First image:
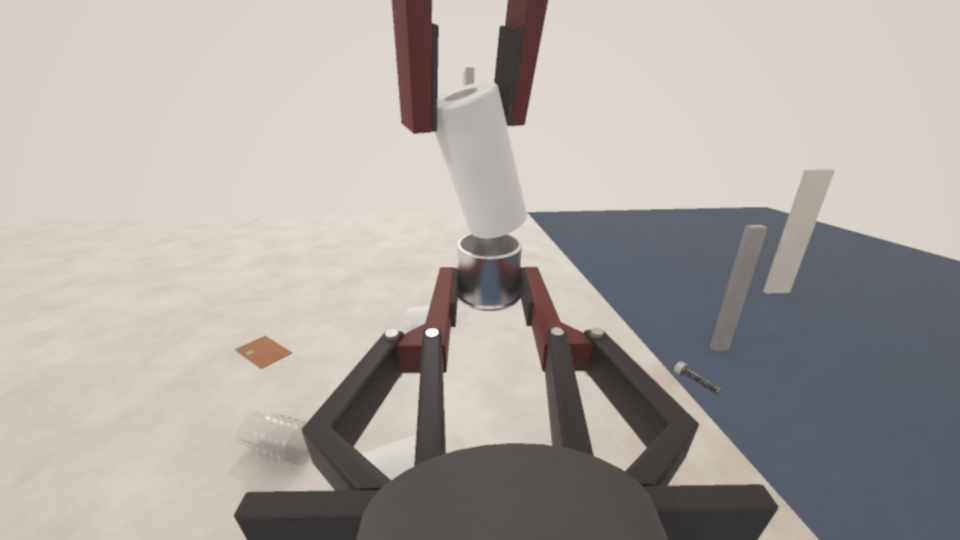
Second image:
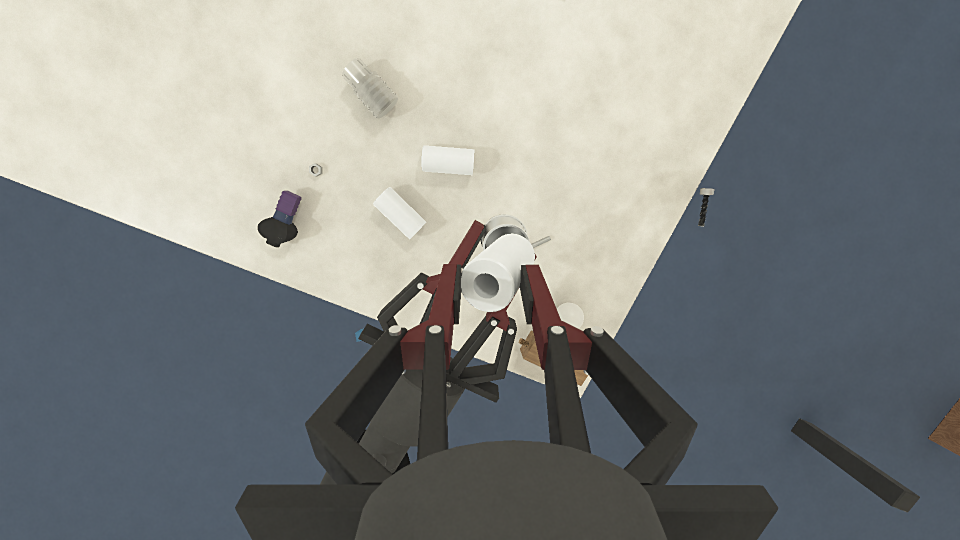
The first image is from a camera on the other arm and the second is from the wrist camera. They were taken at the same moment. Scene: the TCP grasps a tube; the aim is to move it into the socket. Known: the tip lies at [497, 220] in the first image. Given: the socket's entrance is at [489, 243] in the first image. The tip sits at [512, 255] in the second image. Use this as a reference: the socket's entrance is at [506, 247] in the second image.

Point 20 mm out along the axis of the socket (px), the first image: [489, 204]
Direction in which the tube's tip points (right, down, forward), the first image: [0.27, 0.76, 0.59]
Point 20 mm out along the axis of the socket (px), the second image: [508, 255]
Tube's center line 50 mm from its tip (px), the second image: [490, 280]
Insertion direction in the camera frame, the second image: [0.00, -0.32, 0.95]
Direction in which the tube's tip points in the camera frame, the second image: [0.31, -0.30, 0.90]
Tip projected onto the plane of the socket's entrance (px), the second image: [511, 250]
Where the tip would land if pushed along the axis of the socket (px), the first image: [496, 243]
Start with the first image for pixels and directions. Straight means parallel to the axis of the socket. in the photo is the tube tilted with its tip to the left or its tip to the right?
right
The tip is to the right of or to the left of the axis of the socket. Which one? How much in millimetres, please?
Right, 4 mm
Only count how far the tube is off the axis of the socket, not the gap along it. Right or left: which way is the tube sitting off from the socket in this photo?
right
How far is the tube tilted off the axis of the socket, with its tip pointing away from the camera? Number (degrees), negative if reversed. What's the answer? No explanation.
10
